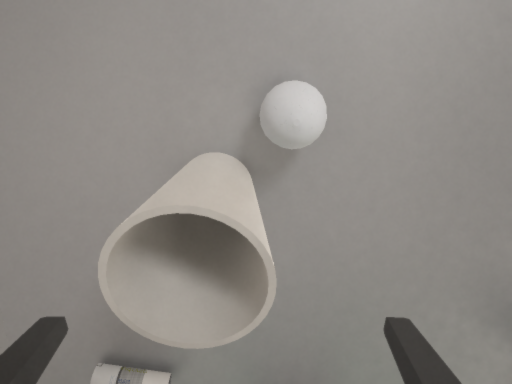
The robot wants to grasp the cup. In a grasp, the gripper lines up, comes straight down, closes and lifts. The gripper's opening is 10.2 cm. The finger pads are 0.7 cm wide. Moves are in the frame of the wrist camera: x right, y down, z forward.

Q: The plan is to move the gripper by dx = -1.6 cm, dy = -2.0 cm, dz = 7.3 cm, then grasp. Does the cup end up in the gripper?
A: Yes.
